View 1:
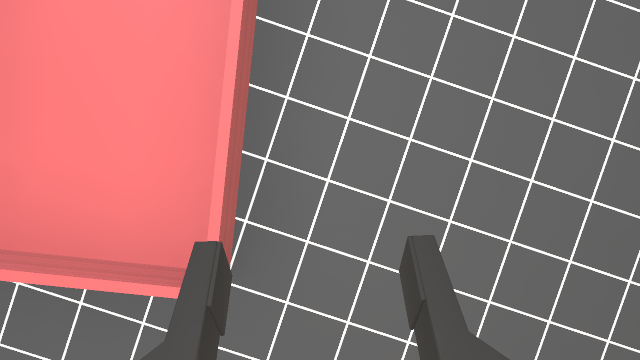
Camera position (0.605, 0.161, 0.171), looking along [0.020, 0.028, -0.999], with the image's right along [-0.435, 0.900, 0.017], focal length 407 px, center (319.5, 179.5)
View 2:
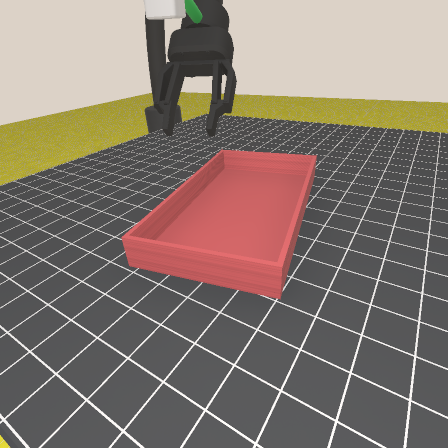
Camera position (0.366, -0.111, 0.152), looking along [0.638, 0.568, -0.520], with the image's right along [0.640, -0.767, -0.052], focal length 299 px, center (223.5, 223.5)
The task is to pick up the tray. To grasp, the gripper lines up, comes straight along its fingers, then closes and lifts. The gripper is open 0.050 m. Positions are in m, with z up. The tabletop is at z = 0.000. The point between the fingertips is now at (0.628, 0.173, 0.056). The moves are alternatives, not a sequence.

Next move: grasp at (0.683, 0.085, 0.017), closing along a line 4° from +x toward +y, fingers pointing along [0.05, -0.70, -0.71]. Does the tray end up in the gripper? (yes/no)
yes

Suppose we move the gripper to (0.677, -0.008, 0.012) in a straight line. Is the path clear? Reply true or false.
false

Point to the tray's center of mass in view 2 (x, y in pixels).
(241, 205)

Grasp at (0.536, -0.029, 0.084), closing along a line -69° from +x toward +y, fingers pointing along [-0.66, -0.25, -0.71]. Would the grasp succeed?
No.

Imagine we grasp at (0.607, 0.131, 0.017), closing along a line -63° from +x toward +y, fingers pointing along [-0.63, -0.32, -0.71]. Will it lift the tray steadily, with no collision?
Yes.

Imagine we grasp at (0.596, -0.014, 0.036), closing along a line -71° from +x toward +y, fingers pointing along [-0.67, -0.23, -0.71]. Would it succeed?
No
